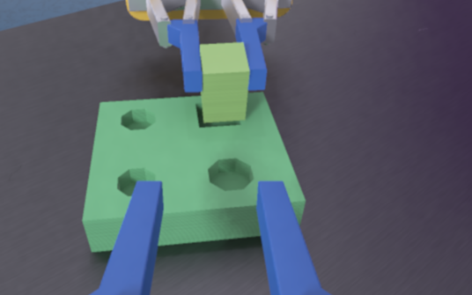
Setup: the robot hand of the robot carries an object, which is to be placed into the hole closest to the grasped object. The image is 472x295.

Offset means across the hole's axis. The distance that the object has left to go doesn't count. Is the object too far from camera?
Yes
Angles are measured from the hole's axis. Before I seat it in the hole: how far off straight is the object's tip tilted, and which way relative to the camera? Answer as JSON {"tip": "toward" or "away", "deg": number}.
{"tip": "away", "deg": 10}
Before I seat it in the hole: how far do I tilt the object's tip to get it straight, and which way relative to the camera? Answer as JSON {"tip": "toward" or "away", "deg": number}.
{"tip": "toward", "deg": 10}
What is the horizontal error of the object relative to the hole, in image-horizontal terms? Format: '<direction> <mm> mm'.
right 3 mm
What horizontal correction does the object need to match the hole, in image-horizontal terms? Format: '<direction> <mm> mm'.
left 3 mm
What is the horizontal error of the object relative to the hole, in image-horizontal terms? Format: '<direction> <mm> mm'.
right 3 mm
